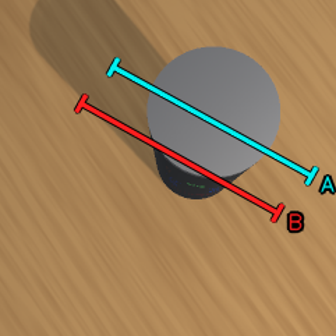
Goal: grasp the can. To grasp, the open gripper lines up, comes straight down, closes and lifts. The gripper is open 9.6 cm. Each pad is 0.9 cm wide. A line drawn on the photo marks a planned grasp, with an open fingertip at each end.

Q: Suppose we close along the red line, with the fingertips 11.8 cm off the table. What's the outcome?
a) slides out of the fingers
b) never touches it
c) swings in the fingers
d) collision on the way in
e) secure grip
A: a
